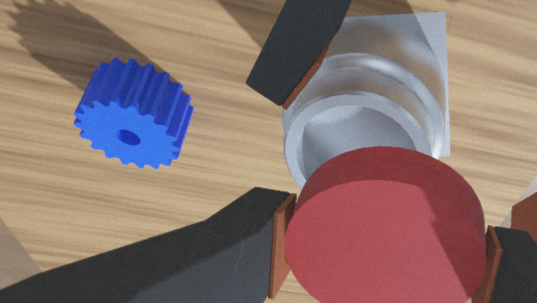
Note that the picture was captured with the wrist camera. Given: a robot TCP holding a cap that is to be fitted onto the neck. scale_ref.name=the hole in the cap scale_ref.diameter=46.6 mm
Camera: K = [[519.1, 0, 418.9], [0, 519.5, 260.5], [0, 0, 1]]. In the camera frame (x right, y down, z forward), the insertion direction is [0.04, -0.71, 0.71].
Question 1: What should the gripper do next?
Shift the cap 12.5 mm to the left. Then guide it straight on.

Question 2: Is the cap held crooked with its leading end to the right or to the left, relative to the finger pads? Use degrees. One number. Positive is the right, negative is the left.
0
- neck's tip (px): (357, 161)
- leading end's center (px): (390, 226)
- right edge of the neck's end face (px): (427, 175)
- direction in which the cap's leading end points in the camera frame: [0.06, -0.70, 0.71]
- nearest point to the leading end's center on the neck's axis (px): (344, 219)
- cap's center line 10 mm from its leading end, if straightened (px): (387, 252)
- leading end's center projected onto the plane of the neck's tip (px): (398, 168)
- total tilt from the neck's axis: 1°
